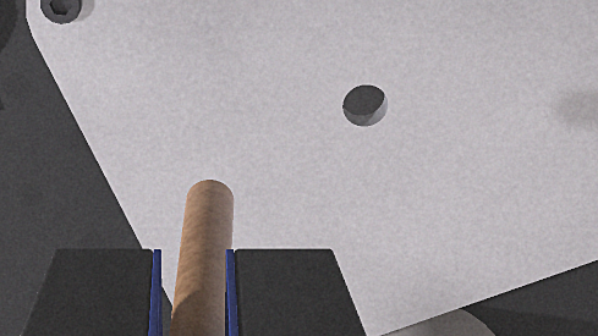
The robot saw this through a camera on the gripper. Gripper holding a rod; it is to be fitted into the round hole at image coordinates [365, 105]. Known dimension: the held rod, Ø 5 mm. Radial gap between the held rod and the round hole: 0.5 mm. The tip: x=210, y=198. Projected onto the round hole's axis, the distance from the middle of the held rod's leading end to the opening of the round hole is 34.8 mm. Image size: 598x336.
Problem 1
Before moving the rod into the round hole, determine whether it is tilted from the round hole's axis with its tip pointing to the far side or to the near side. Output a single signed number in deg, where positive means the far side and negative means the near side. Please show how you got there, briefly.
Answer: Tip at x=210, y=198
20 mm back along its center line: x=201, y=299
If it were straight, that would be at x=209, y=300
The difference has a component of 1.5 px to the near side
At about 9.59 px/mm, that's 1.5 / 9.59 = 0.2 mm
Its rear end leans asin(0.2 / 20) = 1° that way, so its tip points to the far side
So: +1

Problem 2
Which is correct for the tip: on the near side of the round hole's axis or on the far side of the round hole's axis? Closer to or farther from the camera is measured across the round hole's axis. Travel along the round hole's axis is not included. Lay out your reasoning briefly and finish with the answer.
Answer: Tip at x=210, y=198, round hole at x=365, y=105
Gap along the axis ≈ 34.8 mm
Pushed straight in, it lands at x=210, y=74
Its miss has a component of 53.2 px to the near side
Scale that way ≈ 7.18 px/mm
Offset = 53.2 / 7.18 = 7.4 mm
So: near side

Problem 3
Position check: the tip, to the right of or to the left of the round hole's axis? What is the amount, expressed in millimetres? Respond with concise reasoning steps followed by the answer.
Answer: Tip at x=210, y=198, round hole at x=365, y=105
Gap along the axis ≈ 34.8 mm
Pushed straight in, it lands at x=210, y=74
Its miss has a component of 148.5 px left
Scale that way ≈ 7.79 px/mm
Offset = 148.5 / 7.79 = 19.1 mm
So: left, 19.1 mm

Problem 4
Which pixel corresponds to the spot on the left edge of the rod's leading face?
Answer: x=193, y=200

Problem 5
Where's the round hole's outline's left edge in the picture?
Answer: x=342, y=109

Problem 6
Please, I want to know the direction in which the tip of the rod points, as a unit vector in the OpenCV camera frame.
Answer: [0.05, -0.45, 0.89]

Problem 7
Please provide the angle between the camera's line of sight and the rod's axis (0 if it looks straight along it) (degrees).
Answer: 27°

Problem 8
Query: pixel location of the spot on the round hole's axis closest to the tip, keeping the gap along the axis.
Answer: x=401, y=235
